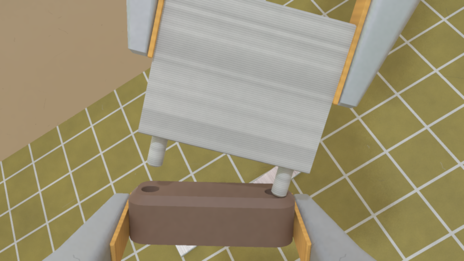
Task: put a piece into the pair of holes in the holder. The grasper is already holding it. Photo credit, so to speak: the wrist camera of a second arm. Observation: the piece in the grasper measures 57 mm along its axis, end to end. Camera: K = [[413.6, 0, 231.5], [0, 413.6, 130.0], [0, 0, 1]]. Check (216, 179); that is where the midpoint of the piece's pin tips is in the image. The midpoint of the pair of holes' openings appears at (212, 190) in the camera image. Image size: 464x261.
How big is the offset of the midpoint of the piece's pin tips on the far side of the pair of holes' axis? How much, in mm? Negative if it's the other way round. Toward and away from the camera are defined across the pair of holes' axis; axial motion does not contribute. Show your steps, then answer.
Leading end at (216, 179), pair of holes at (212, 190)
Gap along the axis ≈ 5.1 mm
Pushed straight in, it lands at (216, 194)
Its miss has a component of 4.4 px nearer to the camera
Scale that way ≈ 1.16 px/mm
Offset = 4.4 / 1.16 = 3.8 mm
=> -3.8
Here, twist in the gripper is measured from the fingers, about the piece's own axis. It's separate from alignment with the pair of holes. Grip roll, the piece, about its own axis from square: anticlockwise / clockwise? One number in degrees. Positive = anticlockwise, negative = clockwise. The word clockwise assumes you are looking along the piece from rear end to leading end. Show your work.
Across its leading end, its midline runs from (146, 162) to (285, 196)
Square in the fingers, that would run from (146, 162) to (285, 196)
So it's rolled about 0°
=> 0
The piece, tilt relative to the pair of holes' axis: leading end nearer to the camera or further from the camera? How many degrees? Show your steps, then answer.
If it were straight, the piece would be seen about 70° from end-on
It's seen about 69° from end-on
Its rear end leans 70 - 69 = 1° nearer to the camera, so its leading end points further from the camera
=> further, 1°
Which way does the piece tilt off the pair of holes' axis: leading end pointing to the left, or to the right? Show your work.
Leading end at (216, 179)
50 mm back along its center line: (257, 24)
If it were straight, that would be at (219, 18)
The difference has a component of 37.6 px to the right
At about 3.41 px/mm, that's 37.6 / 3.41 = 11.0 mm
Its rear end leans asin(11.0 / 50) = 13° that way, so its leading end points to the left
=> left
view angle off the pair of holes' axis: 68°
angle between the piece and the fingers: 0°
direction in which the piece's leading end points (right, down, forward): [-0.25, 0.94, 0.24]
